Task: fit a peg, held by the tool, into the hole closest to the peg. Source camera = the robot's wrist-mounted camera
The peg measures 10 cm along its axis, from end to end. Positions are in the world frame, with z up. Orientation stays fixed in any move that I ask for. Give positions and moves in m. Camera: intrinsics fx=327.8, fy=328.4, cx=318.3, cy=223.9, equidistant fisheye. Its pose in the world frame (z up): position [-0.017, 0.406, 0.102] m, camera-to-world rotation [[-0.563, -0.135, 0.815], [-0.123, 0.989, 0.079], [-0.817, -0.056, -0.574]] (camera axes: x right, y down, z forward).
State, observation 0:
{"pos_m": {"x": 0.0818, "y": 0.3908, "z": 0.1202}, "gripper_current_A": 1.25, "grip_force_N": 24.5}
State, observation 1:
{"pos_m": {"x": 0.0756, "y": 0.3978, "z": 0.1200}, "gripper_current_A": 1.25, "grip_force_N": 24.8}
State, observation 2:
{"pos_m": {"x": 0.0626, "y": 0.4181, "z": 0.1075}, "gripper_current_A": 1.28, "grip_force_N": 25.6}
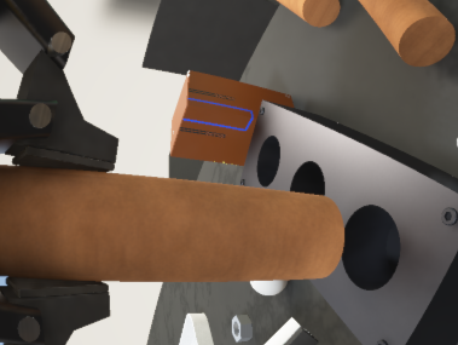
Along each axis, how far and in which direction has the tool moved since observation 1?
{"x": -0.0130, "y": 0.0203, "z": -0.0125}

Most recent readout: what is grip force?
25.6 N
